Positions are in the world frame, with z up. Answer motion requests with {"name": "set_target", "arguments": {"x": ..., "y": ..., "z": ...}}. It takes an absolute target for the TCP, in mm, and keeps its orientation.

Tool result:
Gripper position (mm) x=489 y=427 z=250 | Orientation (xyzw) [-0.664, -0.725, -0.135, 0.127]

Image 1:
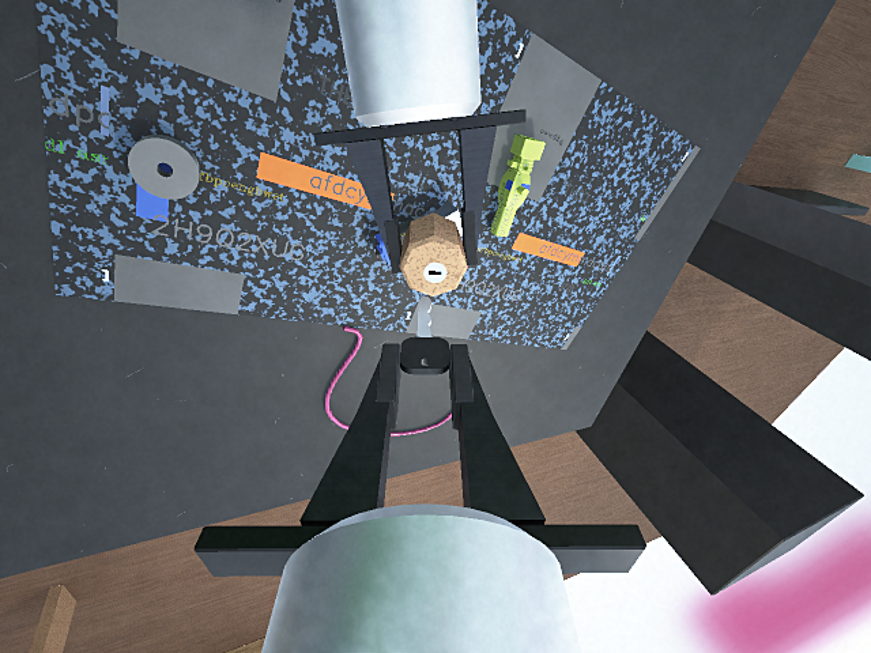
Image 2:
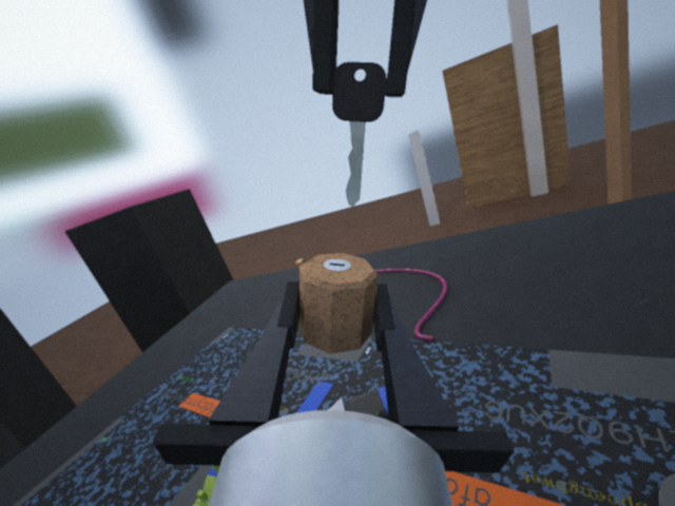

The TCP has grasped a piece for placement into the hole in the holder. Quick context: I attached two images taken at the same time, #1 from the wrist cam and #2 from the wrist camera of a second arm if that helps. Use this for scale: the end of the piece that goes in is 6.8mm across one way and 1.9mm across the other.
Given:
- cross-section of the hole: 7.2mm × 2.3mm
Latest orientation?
[-0.664, -0.725, -0.135, 0.127]

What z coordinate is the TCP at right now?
250 mm
